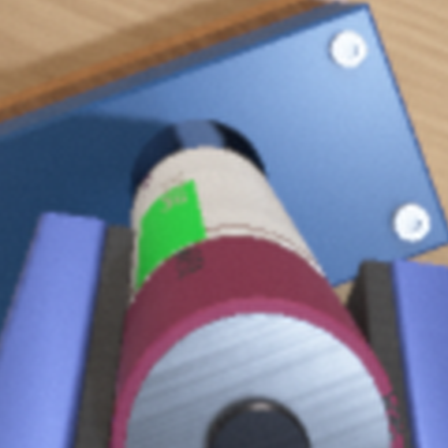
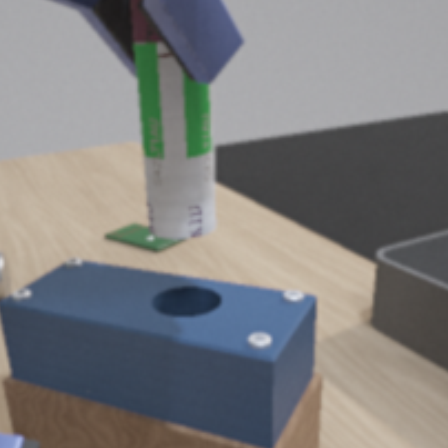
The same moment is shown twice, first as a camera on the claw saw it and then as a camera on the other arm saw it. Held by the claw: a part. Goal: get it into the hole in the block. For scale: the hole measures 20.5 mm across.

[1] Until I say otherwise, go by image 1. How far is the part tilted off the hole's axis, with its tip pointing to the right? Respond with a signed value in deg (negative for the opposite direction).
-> 0

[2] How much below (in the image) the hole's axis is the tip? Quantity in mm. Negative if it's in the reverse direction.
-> -0.1
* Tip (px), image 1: (205, 220)
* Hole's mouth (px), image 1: (198, 188)
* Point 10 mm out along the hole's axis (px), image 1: (202, 202)
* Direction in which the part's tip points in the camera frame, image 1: [-0.03, 0.04, 1.00]
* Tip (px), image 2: (182, 228)
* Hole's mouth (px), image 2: (186, 300)
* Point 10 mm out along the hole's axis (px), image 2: (184, 268)
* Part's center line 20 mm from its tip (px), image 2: (178, 155)
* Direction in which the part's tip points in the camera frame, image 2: [0.07, 0.91, 0.42]
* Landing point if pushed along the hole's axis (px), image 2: (186, 300)
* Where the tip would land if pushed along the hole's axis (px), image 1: (197, 187)
